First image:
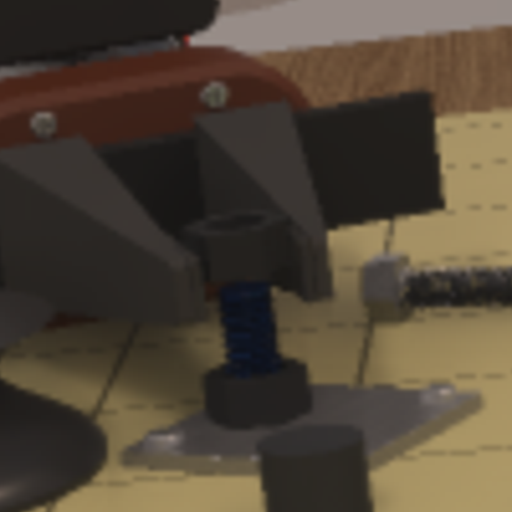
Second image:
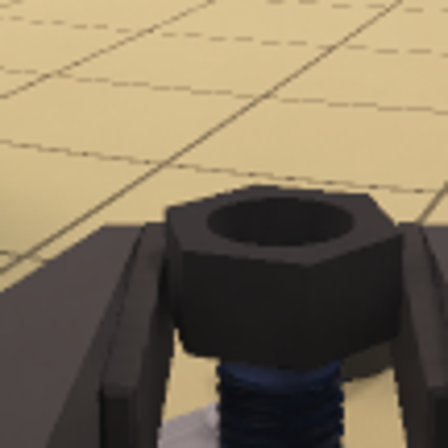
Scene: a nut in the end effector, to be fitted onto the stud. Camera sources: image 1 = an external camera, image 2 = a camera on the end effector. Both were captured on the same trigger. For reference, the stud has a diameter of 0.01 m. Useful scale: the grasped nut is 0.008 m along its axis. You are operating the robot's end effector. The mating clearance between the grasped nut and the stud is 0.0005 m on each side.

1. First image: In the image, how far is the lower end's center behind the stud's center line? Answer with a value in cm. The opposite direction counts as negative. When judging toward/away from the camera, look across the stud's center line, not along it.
0.0
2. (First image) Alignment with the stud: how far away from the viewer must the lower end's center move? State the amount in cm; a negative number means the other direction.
0.0
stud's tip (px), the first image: x=243, y=287
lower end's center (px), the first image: x=241, y=270
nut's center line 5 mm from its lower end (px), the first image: x=237, y=242
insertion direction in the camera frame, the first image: [0.14, 0.98, 0.17]
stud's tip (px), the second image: x=280, y=359
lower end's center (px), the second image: x=280, y=324
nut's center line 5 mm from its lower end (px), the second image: x=280, y=264
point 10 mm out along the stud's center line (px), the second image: x=280, y=240
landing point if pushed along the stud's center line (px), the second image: x=281, y=359
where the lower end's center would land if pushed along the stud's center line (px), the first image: x=243, y=287
